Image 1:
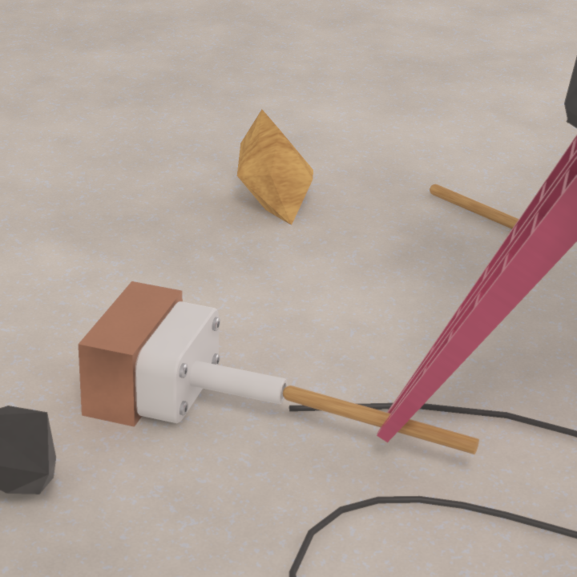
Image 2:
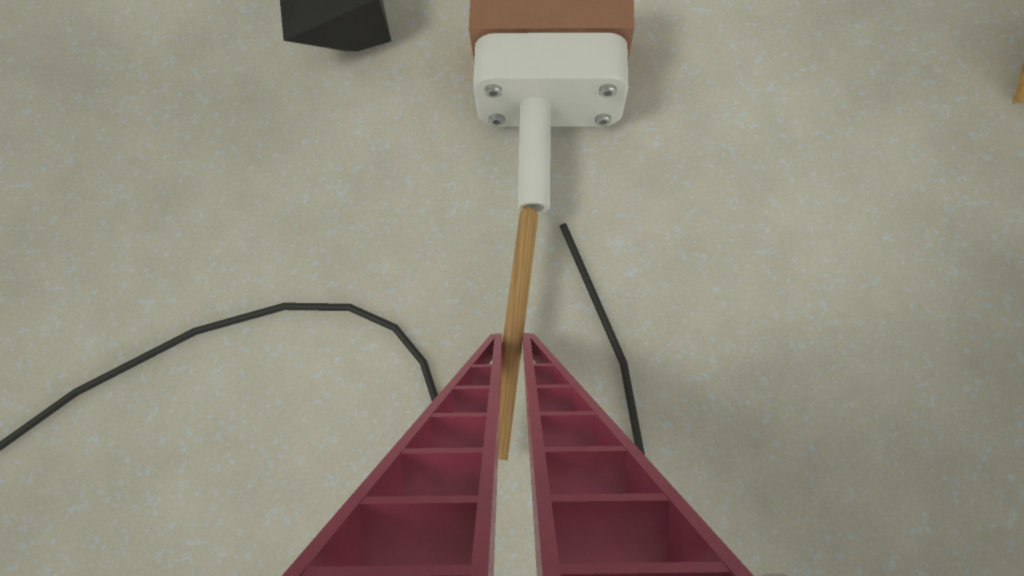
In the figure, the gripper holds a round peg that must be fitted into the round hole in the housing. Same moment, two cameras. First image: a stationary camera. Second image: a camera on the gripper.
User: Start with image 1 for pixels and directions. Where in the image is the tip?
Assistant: (283, 391)
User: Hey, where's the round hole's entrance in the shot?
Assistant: (283, 391)
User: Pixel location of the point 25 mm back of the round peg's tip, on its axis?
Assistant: (355, 411)
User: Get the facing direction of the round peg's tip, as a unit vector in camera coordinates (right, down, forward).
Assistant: [-0.92, -0.24, 0.32]
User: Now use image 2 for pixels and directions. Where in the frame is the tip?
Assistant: (529, 207)
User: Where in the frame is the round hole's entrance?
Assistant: (533, 208)
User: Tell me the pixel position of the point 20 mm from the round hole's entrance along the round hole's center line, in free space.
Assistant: (532, 279)
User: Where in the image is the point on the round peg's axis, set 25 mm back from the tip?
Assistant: (518, 298)
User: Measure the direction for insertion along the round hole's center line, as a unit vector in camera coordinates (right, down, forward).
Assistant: [0.03, -0.96, 0.29]
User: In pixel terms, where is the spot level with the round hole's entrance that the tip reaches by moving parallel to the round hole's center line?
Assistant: (529, 207)
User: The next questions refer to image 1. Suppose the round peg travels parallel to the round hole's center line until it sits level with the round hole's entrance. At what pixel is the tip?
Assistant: (282, 391)
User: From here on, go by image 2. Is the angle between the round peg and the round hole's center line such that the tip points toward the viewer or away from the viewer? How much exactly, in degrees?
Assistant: 1.2 degrees toward
